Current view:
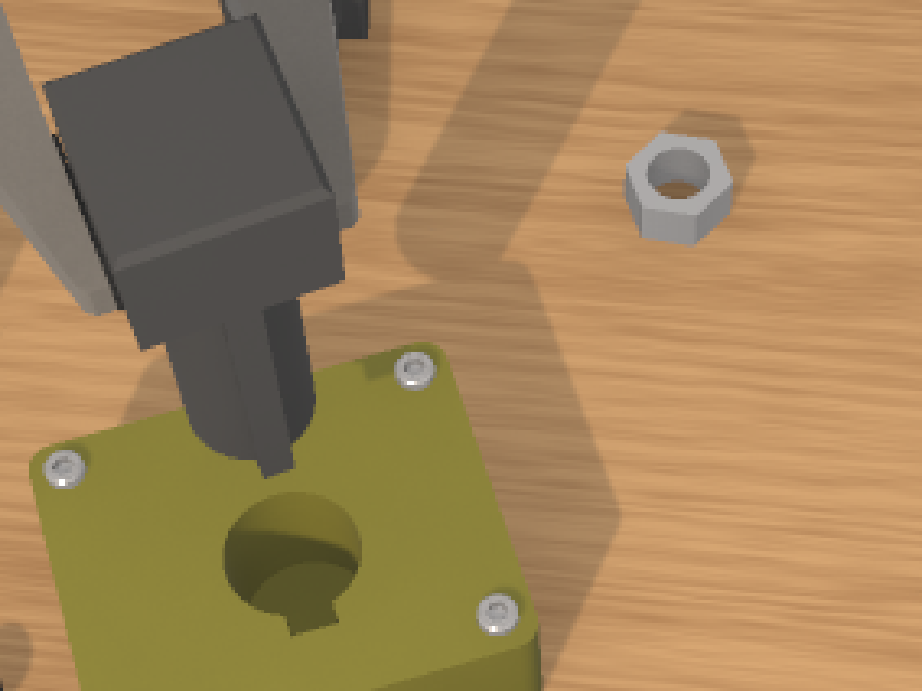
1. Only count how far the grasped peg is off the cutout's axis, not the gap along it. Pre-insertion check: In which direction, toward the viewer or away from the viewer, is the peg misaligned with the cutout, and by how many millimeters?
Away from the viewer, 12.2 mm
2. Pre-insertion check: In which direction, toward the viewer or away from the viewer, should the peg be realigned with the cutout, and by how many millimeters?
Toward the viewer, 12.2 mm
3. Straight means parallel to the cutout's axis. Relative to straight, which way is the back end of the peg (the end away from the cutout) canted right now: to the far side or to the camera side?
Camera side
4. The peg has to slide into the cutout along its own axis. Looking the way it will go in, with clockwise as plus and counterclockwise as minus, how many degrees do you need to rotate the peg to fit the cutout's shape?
+5°
